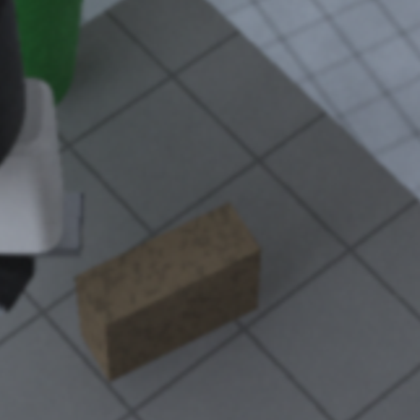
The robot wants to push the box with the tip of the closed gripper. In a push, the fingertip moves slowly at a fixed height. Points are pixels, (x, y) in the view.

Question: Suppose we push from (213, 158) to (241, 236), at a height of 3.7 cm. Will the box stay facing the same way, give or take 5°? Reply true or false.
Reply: false
